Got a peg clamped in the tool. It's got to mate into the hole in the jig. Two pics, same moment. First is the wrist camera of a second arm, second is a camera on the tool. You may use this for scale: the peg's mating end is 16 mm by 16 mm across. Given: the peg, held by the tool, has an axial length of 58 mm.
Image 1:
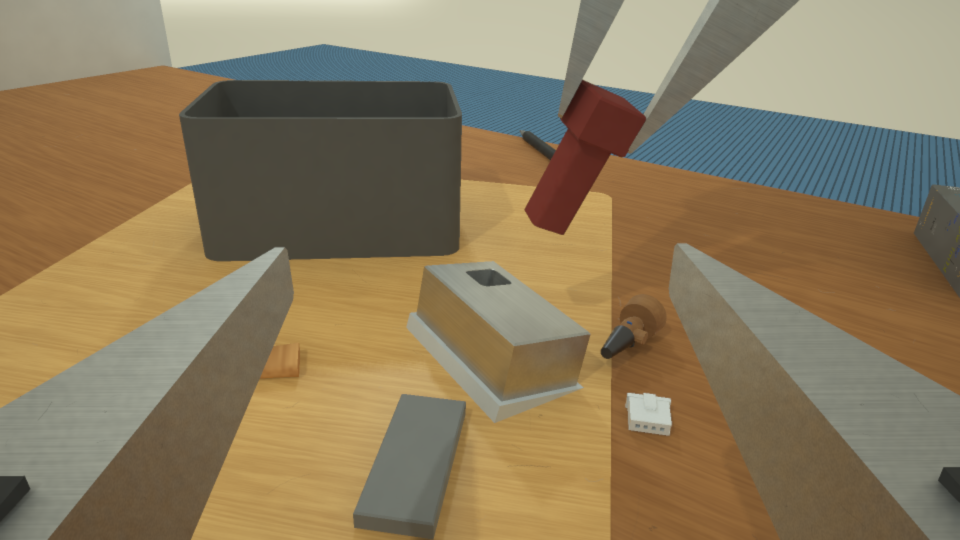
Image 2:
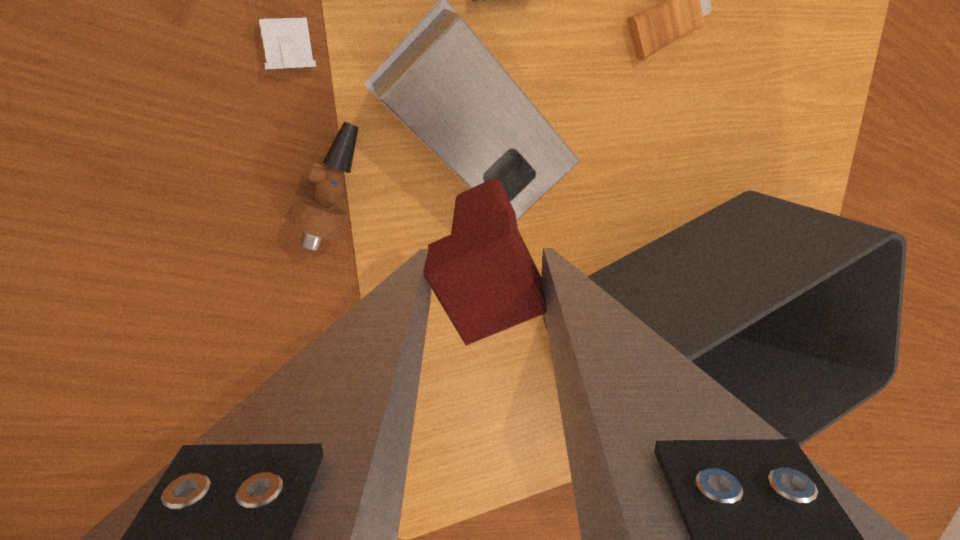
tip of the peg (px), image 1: (544, 221)
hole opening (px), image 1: (488, 277)
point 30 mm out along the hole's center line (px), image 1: (501, 214)
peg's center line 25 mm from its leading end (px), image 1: (572, 171)
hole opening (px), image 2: (510, 176)
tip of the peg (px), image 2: (485, 207)
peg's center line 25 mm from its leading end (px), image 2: (486, 238)
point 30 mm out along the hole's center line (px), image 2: (537, 206)
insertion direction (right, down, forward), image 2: [-0.27, -0.48, 0.84]
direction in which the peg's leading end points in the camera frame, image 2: [0.00, -0.45, 0.89]
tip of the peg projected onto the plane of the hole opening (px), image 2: (463, 175)
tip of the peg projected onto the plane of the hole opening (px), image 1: (528, 288)
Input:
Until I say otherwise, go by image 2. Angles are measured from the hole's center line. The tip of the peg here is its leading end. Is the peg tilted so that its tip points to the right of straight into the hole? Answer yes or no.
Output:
yes
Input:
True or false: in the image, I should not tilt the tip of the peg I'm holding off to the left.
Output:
False
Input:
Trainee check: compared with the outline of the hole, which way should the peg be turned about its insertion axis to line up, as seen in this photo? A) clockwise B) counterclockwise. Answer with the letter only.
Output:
B
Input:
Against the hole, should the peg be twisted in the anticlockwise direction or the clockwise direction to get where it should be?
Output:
anticlockwise
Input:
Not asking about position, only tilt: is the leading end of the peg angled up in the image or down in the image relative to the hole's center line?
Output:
down
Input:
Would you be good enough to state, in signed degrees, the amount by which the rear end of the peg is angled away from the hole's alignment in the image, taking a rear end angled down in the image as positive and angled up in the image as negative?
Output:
-3°
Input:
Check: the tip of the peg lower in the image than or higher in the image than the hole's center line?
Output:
higher
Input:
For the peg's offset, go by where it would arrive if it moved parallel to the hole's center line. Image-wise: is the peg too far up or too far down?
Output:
Too far up
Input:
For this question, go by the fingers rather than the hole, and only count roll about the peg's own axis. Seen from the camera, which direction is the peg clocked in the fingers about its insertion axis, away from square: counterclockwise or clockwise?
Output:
counterclockwise
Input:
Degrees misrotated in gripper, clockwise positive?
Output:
-25°
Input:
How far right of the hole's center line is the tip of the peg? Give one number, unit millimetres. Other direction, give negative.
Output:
-18.5
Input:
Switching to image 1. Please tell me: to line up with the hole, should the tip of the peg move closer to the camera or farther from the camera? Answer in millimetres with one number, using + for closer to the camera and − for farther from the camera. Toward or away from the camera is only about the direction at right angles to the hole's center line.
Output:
-2.8
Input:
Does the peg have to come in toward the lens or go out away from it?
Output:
out
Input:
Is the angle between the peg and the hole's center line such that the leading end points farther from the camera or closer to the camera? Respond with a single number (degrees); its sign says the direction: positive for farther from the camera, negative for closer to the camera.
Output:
4
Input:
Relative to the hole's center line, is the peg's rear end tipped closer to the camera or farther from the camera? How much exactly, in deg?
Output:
4° closer
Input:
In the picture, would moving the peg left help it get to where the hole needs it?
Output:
Yes
